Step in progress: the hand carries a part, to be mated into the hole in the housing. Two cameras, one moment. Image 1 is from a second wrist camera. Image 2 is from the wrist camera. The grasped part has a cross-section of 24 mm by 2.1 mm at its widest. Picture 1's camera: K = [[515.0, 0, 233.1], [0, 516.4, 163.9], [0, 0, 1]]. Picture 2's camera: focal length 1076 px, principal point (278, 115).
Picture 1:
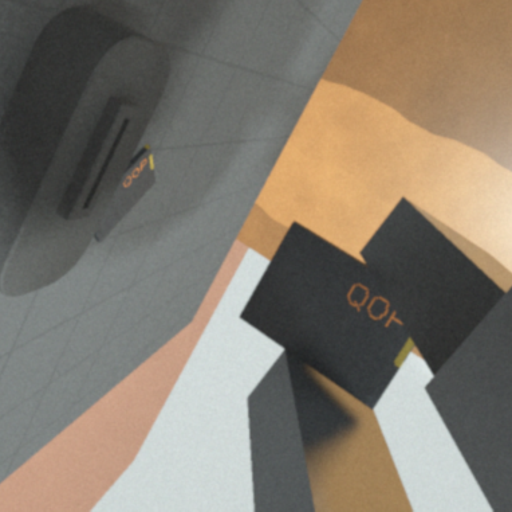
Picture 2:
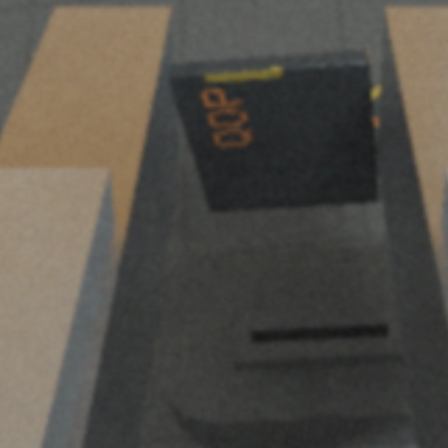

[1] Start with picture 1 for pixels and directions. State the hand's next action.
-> It's lined up and straight, so guide it straight in.
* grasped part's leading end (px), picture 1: (266, 269)
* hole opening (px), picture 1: (105, 164)
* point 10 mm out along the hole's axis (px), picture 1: (138, 186)
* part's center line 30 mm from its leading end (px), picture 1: (395, 353)
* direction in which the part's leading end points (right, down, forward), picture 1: [-0.83, -0.49, 0.27]
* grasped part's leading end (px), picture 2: (294, 202)
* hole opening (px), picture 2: (319, 333)
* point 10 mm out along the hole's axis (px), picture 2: (314, 308)
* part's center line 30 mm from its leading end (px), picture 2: (269, 72)
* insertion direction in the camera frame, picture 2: [0.11, 0.58, 0.81]
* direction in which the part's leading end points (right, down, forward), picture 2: [0.11, 0.58, 0.81]
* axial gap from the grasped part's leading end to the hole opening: 44.8 mm
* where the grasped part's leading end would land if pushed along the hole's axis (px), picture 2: (319, 333)
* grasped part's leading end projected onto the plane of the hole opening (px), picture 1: (105, 164)
